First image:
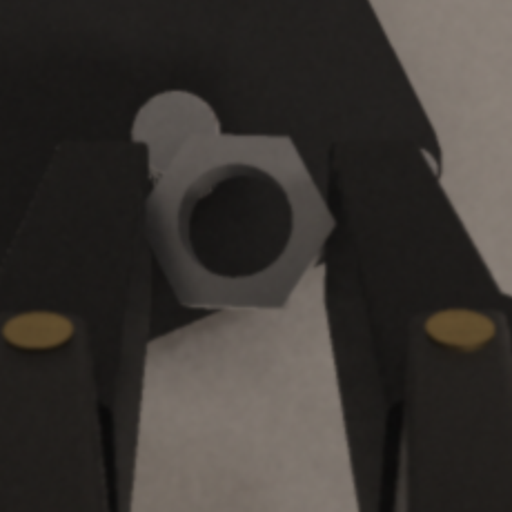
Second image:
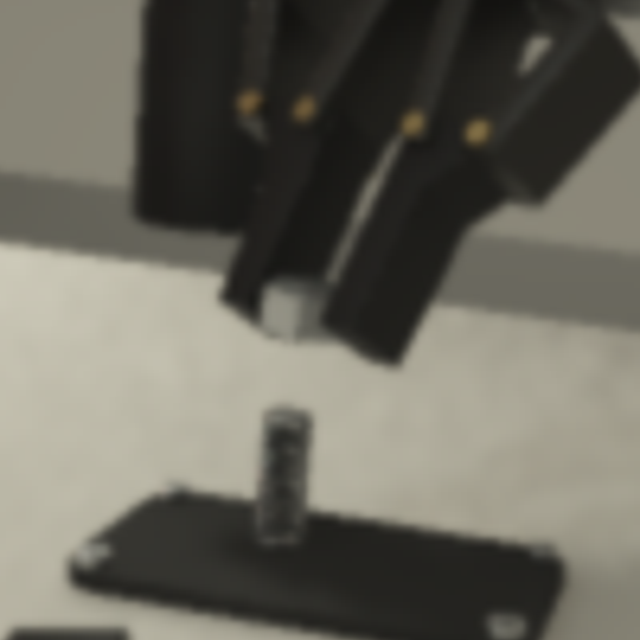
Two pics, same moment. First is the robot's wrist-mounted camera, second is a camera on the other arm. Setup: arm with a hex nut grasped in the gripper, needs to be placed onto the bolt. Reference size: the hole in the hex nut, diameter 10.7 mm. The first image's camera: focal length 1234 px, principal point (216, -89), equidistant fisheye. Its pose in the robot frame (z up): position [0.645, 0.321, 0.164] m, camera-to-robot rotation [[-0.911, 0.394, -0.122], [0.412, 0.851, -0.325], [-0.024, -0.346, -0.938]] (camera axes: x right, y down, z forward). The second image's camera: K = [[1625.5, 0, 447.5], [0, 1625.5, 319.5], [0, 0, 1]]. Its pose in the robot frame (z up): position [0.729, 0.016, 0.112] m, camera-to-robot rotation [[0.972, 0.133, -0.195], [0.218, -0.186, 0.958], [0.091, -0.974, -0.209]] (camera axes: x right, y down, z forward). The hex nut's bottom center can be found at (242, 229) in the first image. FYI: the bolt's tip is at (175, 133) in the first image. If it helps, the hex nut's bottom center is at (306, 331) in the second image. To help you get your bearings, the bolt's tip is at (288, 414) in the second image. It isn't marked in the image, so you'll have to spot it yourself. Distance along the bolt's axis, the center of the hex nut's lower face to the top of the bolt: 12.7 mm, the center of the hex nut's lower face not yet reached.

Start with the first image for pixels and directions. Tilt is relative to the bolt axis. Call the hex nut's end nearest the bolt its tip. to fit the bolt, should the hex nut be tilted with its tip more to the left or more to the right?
left
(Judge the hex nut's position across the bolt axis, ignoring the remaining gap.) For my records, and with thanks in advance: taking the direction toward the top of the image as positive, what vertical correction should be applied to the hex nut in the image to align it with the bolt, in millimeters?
+12.0 mm
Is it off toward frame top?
No
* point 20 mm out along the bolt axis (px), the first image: (163, 96)
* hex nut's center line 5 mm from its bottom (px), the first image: (238, 224)
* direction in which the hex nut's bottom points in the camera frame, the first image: [0.10, 0.34, 0.93]
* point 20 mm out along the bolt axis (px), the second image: (296, 309)
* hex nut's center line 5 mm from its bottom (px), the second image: (310, 307)
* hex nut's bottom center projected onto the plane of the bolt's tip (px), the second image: (301, 395)
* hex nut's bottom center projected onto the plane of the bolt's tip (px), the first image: (242, 240)
